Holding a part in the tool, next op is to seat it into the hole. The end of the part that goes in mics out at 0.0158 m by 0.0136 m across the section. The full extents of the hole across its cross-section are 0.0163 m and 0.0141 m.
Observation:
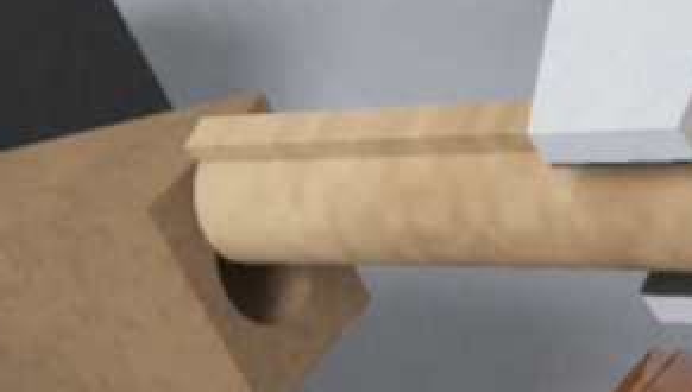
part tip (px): (242, 192)
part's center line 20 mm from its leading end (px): (399, 189)
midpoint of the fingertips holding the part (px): (668, 232)
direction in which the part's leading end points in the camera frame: [-0.68, -0.09, 0.73]
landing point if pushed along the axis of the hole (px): (229, 194)
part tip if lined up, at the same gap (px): (278, 253)
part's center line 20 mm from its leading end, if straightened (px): (399, 163)
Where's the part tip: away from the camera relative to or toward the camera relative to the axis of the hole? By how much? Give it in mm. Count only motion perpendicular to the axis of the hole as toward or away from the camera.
3.6 mm toward
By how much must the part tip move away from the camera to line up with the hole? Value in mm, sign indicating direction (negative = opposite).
3.6
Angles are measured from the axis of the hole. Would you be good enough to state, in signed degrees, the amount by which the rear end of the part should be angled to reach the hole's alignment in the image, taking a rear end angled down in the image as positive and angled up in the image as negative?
-6.8°
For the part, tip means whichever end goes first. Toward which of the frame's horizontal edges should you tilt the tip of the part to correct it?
Toward the bottom edge
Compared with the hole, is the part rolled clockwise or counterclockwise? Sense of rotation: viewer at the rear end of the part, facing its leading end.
counterclockwise
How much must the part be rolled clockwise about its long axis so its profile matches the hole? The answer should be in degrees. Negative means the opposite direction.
17.9
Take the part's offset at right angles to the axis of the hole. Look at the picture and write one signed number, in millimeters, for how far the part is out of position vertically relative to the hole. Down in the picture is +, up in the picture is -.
-6.5 mm
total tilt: 6.9 deg
